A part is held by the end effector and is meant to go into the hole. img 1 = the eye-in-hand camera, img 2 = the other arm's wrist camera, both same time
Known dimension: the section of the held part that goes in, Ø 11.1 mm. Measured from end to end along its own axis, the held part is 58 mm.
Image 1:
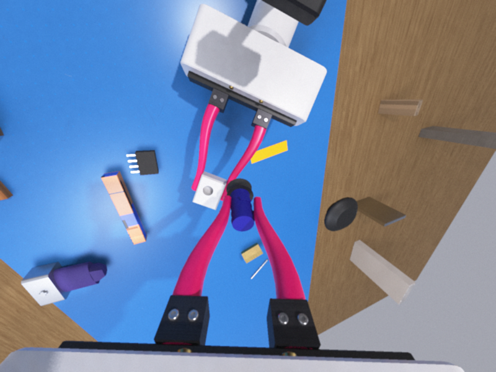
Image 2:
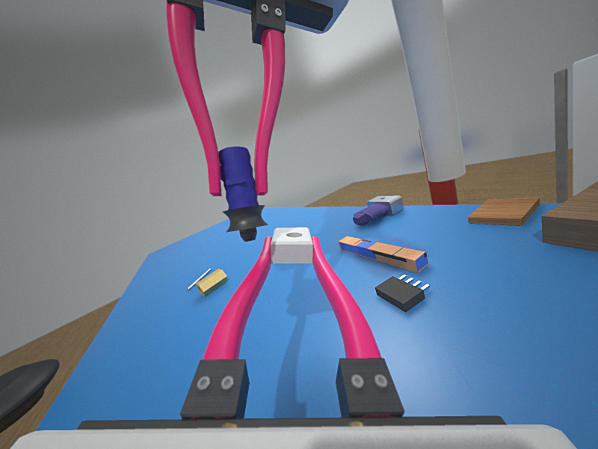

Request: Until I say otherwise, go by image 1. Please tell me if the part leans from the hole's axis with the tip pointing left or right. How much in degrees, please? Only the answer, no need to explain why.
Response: 8° left
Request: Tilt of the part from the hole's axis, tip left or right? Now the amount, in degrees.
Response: 8° left
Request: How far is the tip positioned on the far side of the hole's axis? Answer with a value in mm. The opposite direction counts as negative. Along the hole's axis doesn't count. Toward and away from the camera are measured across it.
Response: -17
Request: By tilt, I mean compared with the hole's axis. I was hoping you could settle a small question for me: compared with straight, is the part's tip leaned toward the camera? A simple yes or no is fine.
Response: Yes
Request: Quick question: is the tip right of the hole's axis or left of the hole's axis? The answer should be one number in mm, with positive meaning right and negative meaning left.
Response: +32
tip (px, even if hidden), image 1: (238, 184)
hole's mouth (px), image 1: (208, 190)
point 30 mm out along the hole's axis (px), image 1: (202, 201)
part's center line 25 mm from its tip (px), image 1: (240, 199)
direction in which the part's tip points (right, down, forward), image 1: [-0.09, -0.57, 0.82]
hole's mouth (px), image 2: (294, 234)
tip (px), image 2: (249, 240)
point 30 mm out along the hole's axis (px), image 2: (294, 194)
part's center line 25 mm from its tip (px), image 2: (243, 202)
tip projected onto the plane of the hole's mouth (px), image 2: (250, 245)
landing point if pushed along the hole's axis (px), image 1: (238, 184)
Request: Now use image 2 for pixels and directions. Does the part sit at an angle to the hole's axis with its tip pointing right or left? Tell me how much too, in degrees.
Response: 8° right
